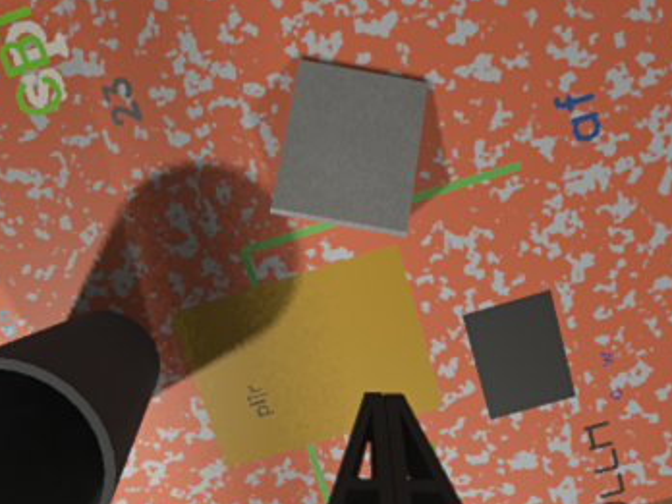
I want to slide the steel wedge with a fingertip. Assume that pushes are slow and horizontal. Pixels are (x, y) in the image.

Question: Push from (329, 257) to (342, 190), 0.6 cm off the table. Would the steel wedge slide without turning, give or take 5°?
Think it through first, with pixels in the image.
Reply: In the image, it goes mostly up.
The center of mass is at (347, 166).
The push's line passes through the center of mass.
Pushing up, through the center of mass, slides it with almost no turn.
Answer: Yes.
